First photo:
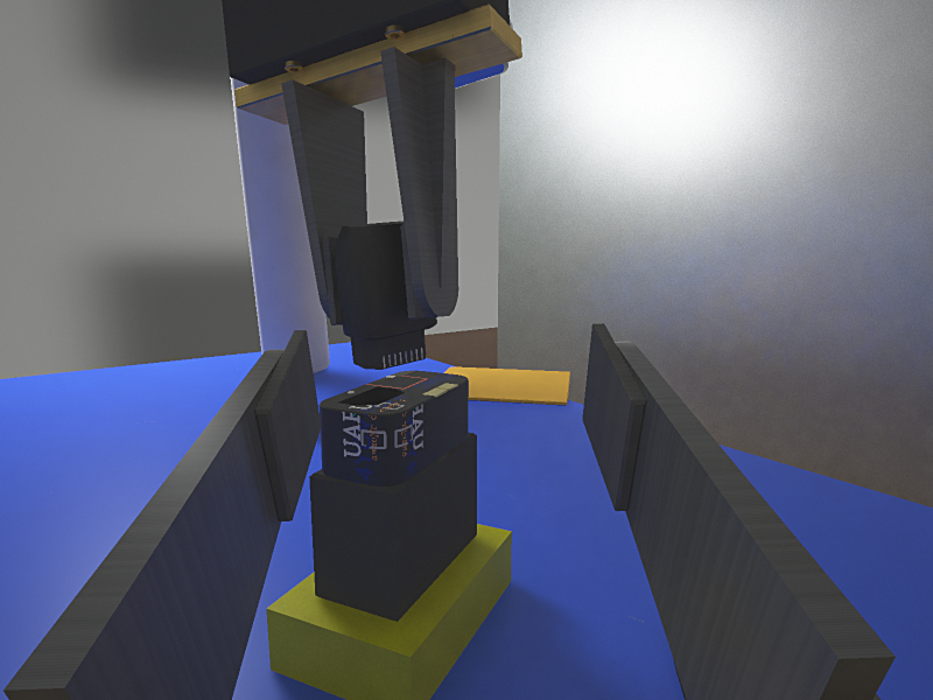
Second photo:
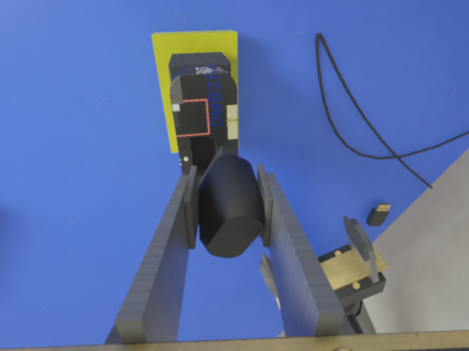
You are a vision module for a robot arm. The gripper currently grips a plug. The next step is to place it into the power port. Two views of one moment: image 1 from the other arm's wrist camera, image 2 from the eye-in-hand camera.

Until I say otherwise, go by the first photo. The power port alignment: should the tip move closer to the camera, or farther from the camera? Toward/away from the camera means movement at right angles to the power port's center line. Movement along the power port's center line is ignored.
Farther
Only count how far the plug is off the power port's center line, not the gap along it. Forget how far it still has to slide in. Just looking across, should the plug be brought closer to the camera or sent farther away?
farther away
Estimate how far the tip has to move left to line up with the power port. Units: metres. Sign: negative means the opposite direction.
0.0061
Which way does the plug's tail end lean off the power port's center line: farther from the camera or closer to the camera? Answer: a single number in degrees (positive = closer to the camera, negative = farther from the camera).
4
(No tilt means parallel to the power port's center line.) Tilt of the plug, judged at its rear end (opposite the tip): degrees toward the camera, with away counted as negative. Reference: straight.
4°
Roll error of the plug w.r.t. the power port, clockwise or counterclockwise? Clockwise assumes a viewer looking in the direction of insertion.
Clockwise
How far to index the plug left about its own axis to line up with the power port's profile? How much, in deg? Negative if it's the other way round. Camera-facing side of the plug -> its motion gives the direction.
-30
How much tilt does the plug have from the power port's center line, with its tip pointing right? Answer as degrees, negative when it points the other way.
4
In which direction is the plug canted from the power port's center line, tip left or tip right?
Right
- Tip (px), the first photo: (394, 360)
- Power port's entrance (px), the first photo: (375, 396)
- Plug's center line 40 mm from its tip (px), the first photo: (381, 227)
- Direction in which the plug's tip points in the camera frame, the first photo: [0.06, 0.96, 0.26]
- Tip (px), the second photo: (222, 167)
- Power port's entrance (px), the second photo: (204, 157)
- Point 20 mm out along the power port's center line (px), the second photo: (207, 178)
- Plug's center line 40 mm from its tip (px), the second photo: (234, 236)
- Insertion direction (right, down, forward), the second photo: [-0.16, -0.53, 0.83]
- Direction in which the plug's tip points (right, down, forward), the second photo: [-0.14, -0.61, 0.78]
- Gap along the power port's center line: 0.0120 m
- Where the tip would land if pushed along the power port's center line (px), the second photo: (219, 155)
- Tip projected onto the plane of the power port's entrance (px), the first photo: (395, 398)
